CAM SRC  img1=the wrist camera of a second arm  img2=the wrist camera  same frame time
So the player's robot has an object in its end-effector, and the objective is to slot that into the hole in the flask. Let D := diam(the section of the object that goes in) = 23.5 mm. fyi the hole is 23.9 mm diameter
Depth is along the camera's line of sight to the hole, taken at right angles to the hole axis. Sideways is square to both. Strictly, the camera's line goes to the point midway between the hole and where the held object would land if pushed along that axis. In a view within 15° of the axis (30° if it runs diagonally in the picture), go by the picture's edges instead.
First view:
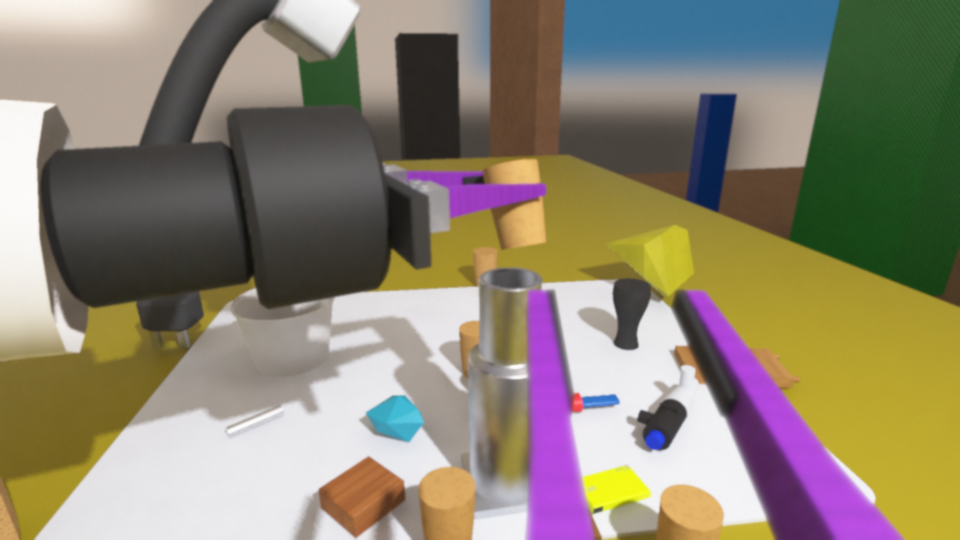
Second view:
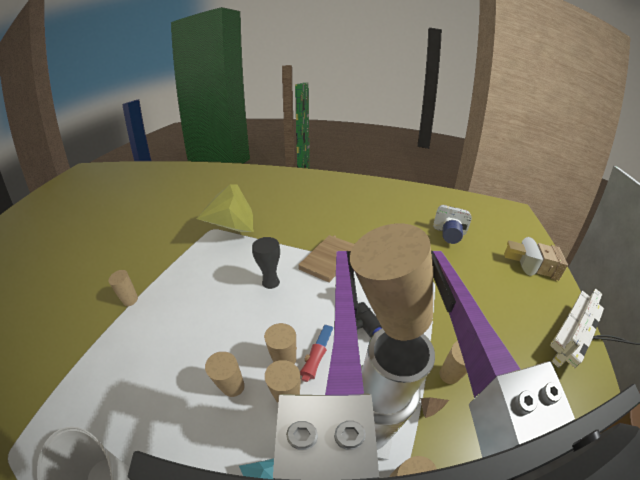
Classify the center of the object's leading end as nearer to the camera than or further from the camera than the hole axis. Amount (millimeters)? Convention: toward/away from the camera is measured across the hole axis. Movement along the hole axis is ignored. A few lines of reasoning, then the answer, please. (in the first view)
The first view: leading end at (523, 246), hole at (510, 277)
The second view: leading end at (406, 317), hole at (402, 351)
Let g be the gap along the axis, d the offset away from the first view's camera, and s the offset to the right in the first view
s ≈ 5.6 mm
In the first view it looks 14.5 mm out along the axis: 0.93 g + 0.37 d = 14.5
In the second view it looks -3.3 mm across the axis (right is positive): -1.0 d + 0.02 s = -3.3
Solving: g = 14.2 mm, d = 3.4 mm
So: 3.4 mm further
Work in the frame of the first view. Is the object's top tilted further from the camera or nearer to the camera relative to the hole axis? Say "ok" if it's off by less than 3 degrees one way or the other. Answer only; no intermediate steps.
further
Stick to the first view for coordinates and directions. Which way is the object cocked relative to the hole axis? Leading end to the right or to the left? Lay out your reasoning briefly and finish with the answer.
Leading end at (523, 246)
30 mm back along its center line: (512, 180)
If it were straight, that would be at (525, 179)
The difference has a component of 13.0 px to the left
At about 2.28 px/mm, that's 13.0 / 2.28 = 5.7 mm
Its top leans asin(5.7 / 30) = 11° that way, so its leading end points to the right
So: right
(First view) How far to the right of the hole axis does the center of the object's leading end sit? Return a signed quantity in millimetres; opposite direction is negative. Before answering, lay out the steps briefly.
Leading end at (523, 246), hole at (510, 277)
Gap along the axis ≈ 14.2 mm
Pushed straight in, it lands at (522, 275)
Its miss has a component of 12.4 px to the right
Scale that way ≈ 2.19 px/mm
Offset = 12.4 / 2.19 = 5.7 mm
So: 5.7
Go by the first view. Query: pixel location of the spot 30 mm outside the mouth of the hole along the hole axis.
(511, 213)
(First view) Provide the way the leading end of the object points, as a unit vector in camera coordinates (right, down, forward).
[0.17, 0.98, 0.03]
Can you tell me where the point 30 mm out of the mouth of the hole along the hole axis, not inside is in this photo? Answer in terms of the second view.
(421, 303)
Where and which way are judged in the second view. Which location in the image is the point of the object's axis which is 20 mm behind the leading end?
(398, 284)
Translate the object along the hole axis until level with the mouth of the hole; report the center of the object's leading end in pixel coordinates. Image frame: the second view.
(399, 338)
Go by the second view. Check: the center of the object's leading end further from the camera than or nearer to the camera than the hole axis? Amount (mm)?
5.8 mm further
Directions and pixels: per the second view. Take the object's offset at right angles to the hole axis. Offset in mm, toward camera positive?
-5.8 mm
